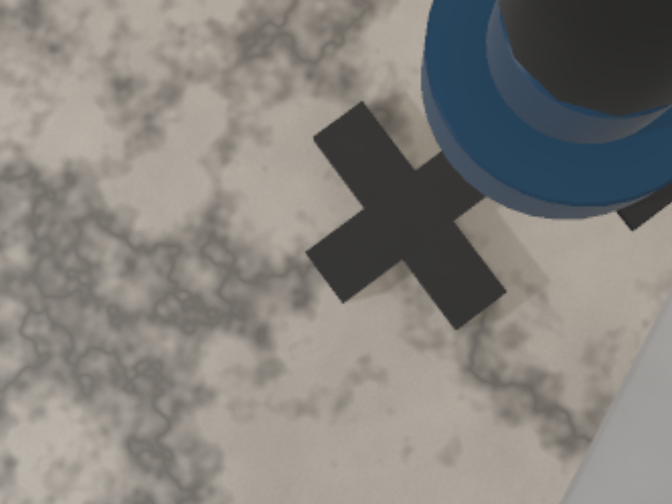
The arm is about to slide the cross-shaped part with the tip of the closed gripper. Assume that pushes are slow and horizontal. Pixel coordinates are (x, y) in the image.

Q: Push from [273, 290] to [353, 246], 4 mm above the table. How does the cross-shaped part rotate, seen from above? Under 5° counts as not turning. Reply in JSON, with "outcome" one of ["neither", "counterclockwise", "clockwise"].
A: {"outcome": "neither"}
